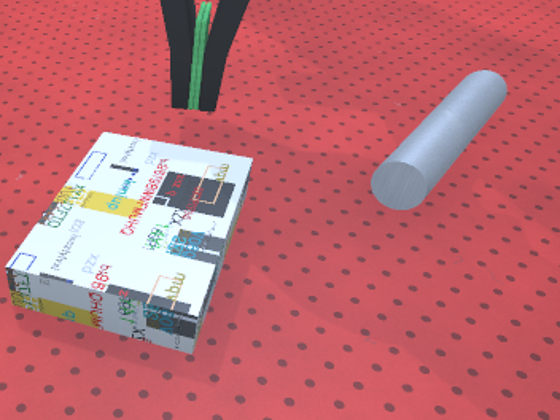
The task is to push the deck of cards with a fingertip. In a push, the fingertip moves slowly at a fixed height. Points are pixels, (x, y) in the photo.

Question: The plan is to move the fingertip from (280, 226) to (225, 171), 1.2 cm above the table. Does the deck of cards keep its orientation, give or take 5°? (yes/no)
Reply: no
